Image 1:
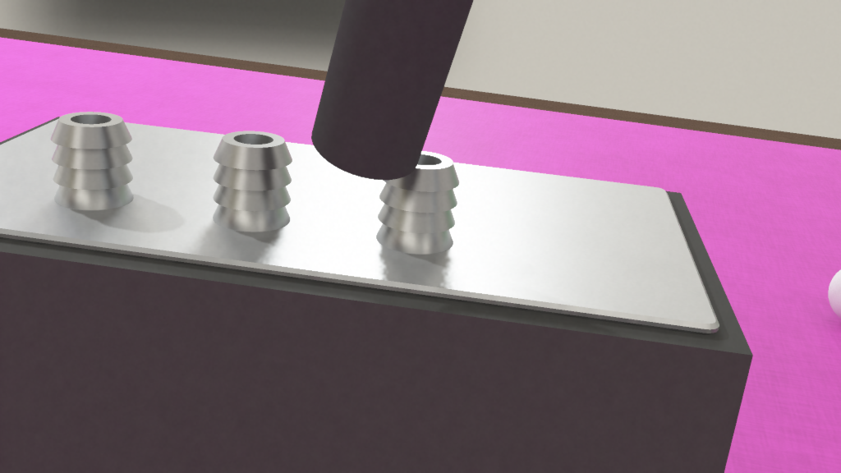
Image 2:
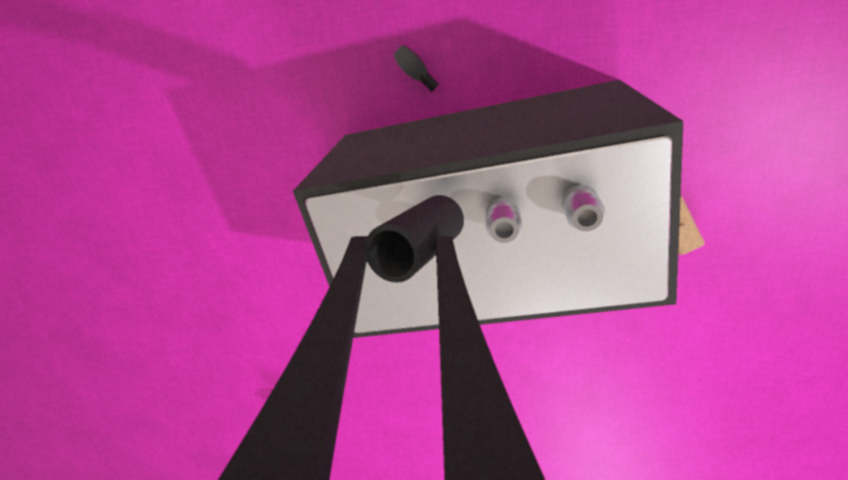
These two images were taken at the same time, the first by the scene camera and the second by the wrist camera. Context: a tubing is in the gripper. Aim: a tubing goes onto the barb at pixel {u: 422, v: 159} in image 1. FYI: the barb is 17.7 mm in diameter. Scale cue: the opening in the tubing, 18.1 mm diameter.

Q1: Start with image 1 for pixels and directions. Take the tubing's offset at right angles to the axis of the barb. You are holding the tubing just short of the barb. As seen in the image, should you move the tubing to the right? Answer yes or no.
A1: Yes
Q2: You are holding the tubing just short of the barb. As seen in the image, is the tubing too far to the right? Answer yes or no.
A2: No
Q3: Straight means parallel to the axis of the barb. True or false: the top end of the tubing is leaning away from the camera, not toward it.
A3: False
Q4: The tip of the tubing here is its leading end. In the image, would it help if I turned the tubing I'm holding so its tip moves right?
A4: Yes
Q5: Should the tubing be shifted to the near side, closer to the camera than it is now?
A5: No
